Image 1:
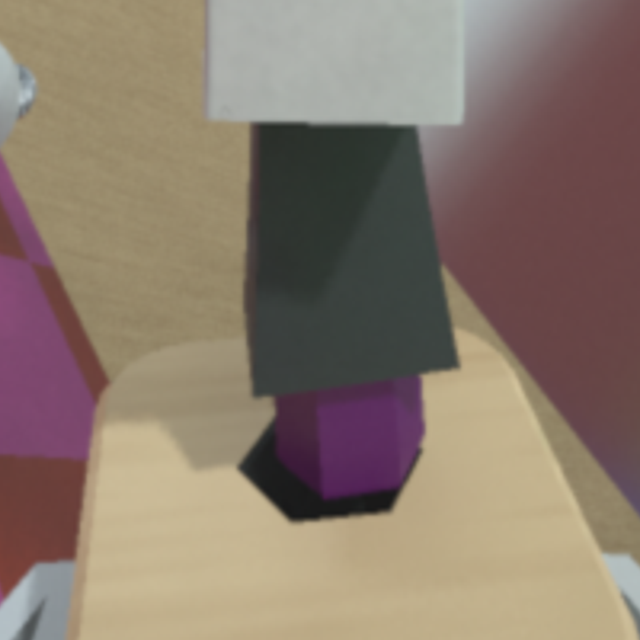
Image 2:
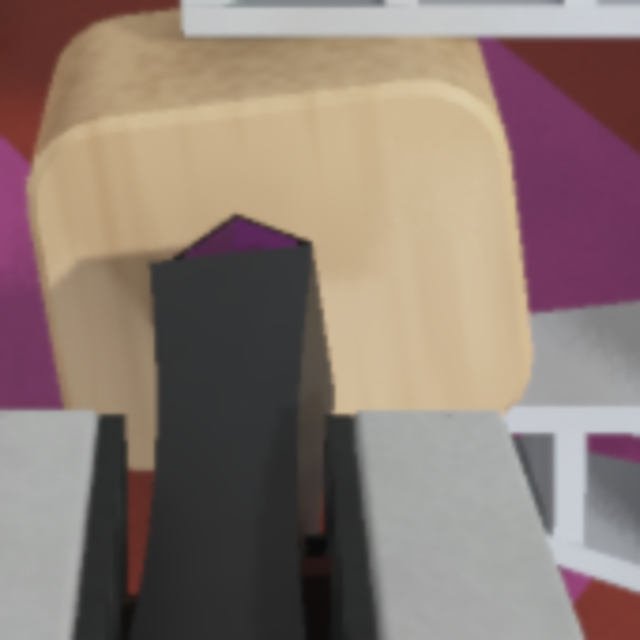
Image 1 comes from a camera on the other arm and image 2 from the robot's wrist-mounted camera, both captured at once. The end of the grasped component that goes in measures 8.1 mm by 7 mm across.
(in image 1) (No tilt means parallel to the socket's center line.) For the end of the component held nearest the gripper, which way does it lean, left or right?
left

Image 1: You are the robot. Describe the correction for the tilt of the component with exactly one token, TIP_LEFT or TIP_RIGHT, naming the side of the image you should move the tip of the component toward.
TIP_LEFT

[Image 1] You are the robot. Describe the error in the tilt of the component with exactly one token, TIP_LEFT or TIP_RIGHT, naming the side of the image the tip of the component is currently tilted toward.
TIP_RIGHT

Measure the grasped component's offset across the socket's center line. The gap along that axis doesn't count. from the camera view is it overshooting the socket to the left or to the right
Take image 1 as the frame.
to the right

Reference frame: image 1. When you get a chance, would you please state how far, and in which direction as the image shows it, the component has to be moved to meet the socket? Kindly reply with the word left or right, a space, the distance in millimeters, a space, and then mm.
left 1.2 mm
